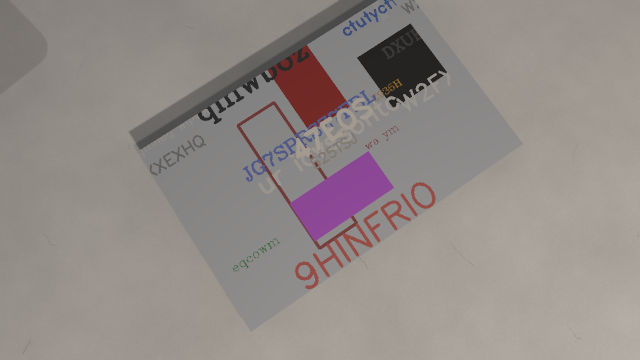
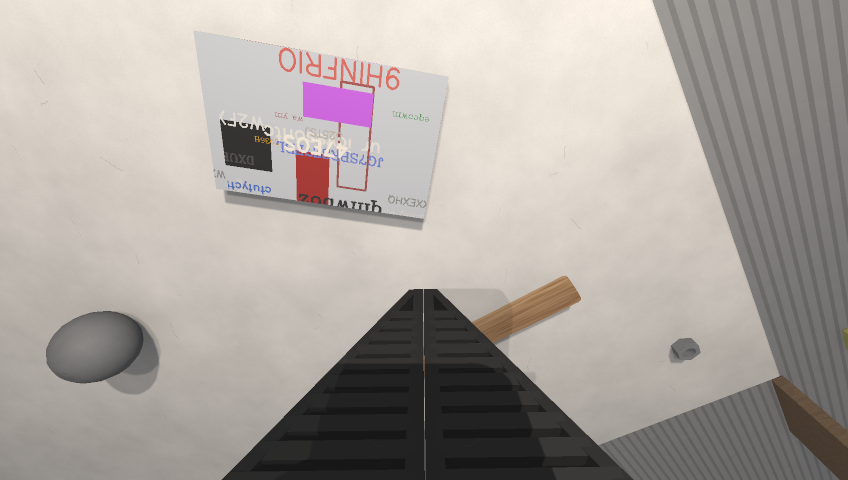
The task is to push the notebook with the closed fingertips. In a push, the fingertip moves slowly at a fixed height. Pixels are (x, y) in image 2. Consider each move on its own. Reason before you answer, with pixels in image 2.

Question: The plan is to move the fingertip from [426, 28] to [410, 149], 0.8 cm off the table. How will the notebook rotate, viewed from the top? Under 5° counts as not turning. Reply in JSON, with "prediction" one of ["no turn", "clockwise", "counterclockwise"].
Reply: Center of mass: [326, 135]
Looking along the push, its line passes 5.7 cm left of the center of mass.
Pushing on the left turns it clockwise.
Answer: {"prediction": "clockwise"}

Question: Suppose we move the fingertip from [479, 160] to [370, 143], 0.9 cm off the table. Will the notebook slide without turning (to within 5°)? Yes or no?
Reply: Center of mass: [326, 135]
The line of the push goes through the center of mass.
That leaves almost no lever to turn it.
Answer: Yes
